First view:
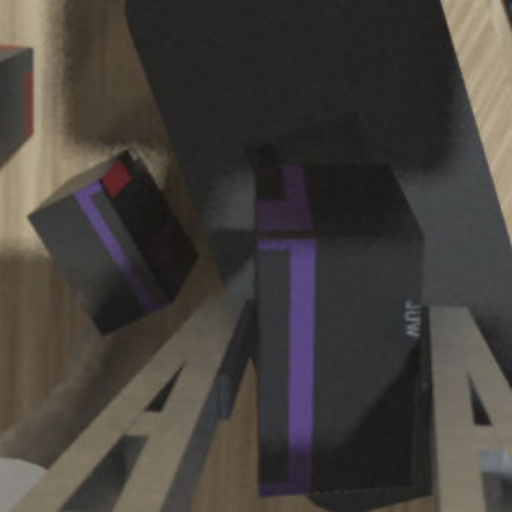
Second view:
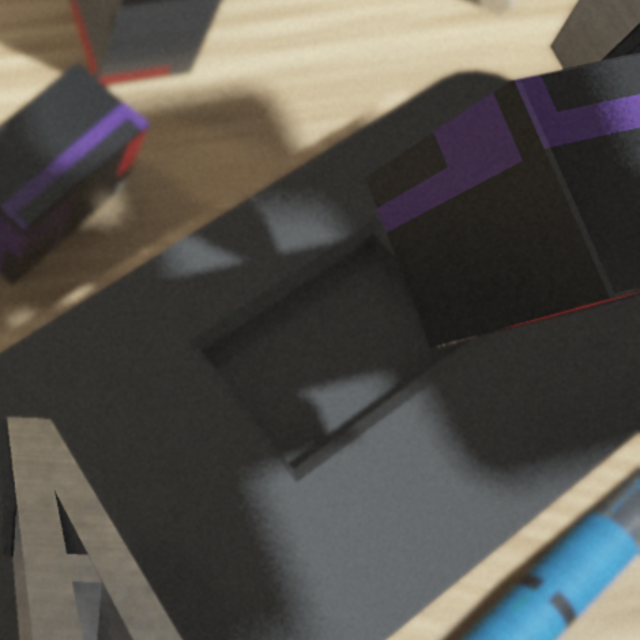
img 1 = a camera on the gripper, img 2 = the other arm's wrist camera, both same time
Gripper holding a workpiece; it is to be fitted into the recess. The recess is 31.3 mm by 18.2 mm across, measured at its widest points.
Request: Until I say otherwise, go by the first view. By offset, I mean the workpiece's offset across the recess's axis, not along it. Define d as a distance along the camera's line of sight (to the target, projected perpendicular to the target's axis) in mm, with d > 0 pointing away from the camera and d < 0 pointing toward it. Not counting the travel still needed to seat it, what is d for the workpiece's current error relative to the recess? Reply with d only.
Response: -6.3
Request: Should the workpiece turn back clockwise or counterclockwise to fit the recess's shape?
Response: counterclockwise
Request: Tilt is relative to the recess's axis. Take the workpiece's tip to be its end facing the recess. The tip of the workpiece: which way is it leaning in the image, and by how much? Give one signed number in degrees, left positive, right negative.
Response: 10°
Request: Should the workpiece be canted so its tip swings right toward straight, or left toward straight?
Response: Right
